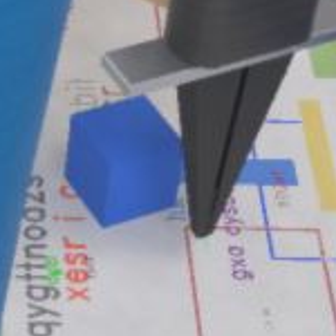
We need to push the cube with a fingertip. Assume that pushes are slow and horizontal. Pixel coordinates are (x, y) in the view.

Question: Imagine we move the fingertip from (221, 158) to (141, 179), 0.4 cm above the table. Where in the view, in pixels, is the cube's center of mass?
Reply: (123, 160)

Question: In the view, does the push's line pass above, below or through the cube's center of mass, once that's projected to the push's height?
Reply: Through it

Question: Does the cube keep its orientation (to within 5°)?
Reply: Yes
